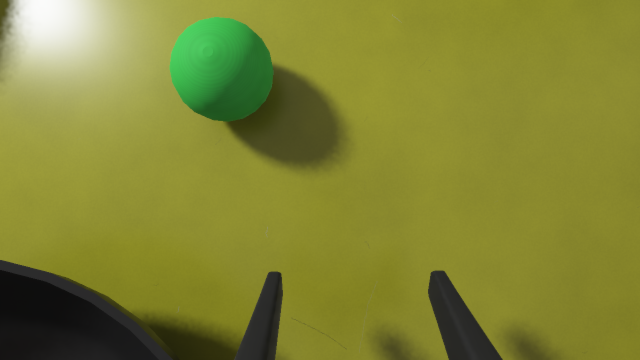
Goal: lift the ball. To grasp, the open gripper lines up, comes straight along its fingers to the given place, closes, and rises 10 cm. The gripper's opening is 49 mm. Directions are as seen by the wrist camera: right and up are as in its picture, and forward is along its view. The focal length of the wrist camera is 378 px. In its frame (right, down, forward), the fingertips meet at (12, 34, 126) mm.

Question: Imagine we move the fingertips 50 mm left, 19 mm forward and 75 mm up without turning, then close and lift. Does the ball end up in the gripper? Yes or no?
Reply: Yes

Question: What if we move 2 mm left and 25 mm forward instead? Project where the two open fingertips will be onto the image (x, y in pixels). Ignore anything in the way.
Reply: (283, 266) and (405, 265)

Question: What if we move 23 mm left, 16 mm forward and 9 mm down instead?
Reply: (224, 295) and (354, 294)
